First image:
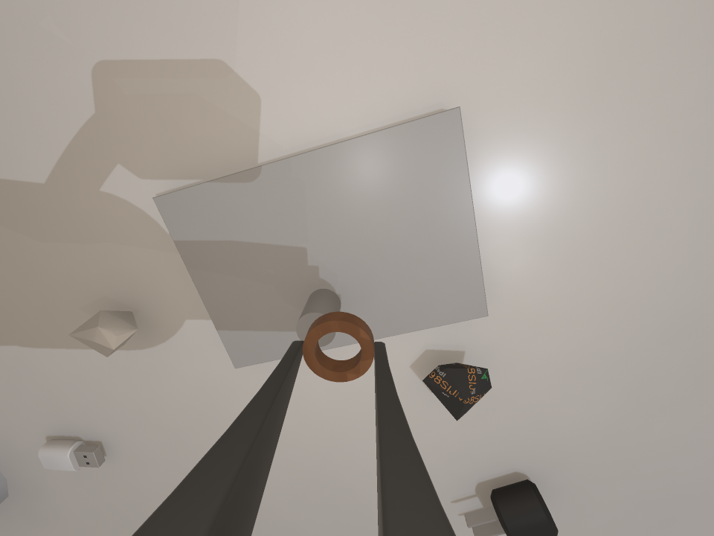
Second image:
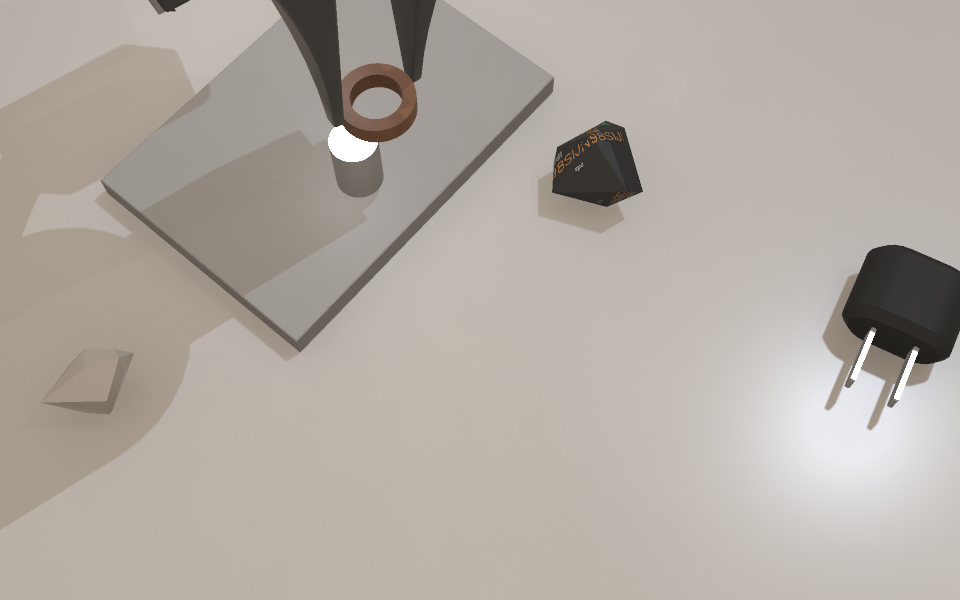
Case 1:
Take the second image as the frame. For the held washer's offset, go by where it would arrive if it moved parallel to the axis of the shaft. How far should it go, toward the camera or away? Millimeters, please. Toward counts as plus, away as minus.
+4 mm
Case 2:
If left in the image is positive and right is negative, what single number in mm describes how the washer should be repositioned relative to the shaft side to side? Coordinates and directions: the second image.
+8 mm
